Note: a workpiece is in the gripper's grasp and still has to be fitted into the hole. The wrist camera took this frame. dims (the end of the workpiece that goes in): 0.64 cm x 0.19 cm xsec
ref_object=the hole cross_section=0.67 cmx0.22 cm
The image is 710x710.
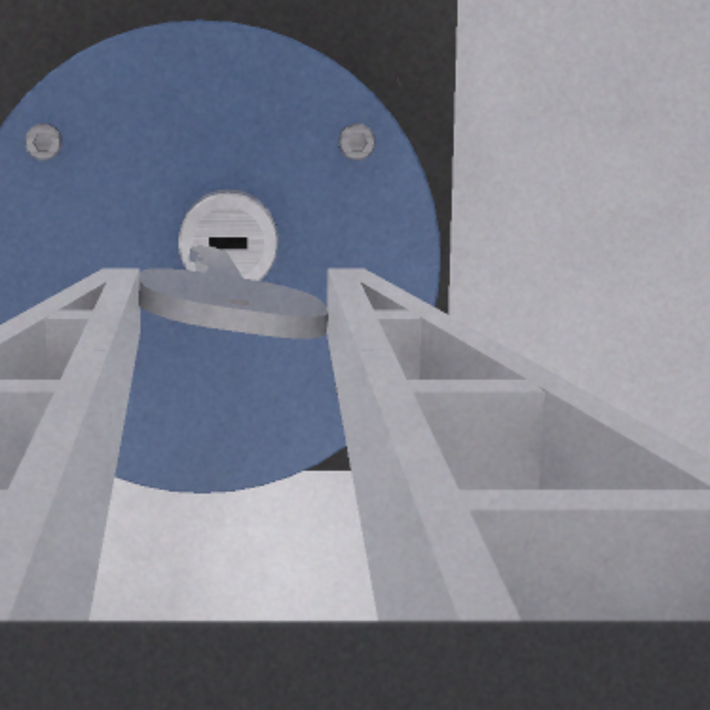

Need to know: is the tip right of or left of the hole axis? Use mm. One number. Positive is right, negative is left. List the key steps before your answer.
Tip at (205, 251), hole at (228, 243)
Gap along the axis ≈ 8.1 mm
Pushed straight in, it lands at (206, 244)
Its miss has a component of 22.4 px left
Scale that way ≈ 5.78 px/mm
Offset = 22.4 / 5.78 = 3.9 mm
Answer: -3.9
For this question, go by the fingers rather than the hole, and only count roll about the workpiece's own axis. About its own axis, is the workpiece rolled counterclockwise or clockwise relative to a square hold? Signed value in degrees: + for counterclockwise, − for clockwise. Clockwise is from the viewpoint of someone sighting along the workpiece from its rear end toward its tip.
-10
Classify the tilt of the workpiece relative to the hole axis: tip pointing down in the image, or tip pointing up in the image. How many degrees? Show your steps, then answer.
Tip at (205, 251)
50 mm back along its center line: (235, 308)
If it were straight, that would be at (197, 308)
The difference has a component of 0.3 px down in the image
At about 7.4 px/mm, that's 0.3 / 7.4 = 0.0 mm
Its rear end leans asin(0.0 / 50) = 0° that way
Answer: 0°
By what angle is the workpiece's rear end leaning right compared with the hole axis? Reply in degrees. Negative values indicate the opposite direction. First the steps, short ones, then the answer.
Tip at (205, 251)
50 mm back along its center line: (235, 308)
If it were straight, that would be at (197, 308)
The difference has a component of 37.5 px right
At about 7.55 px/mm, that's 37.5 / 7.55 = 5.0 mm
Its rear end leans asin(5.0 / 50) = 6° that way, so its tip points left
Answer: 6
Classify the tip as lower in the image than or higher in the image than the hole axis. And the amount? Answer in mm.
Lower, 0.2 mm
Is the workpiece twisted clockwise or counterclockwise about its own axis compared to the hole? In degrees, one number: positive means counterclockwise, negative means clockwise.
-10
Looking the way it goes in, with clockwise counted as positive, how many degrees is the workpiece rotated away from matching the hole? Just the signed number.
+10
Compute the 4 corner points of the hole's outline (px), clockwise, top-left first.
(208, 236), (247, 236), (247, 249), (208, 249)
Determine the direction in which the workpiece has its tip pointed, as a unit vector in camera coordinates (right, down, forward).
[-0.10, -0.19, 0.98]
